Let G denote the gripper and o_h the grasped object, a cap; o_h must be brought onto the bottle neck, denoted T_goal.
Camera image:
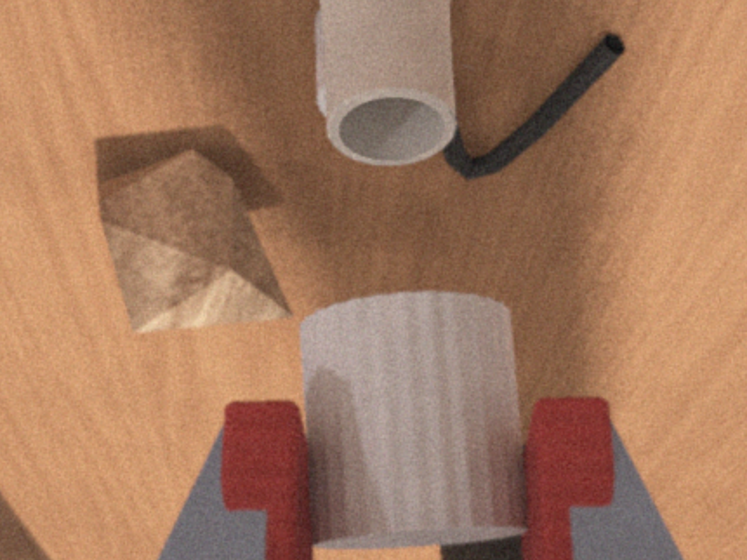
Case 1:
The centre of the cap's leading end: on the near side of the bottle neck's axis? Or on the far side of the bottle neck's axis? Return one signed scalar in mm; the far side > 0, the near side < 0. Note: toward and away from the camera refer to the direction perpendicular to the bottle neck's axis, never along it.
-4.6
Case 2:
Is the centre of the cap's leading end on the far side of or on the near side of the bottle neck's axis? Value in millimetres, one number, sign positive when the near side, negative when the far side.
4.6
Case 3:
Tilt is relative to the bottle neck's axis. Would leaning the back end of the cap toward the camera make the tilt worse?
No
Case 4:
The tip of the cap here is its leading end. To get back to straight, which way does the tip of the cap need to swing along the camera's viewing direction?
Away from the camera
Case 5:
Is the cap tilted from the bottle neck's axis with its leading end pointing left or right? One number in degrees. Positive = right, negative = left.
-1
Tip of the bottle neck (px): (391, 130)
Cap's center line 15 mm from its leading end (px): (415, 469)
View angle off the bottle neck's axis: 55°
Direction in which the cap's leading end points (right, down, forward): [-0.07, -0.98, 0.18]
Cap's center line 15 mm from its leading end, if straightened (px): (412, 463)
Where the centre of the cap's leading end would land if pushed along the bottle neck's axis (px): (393, 105)
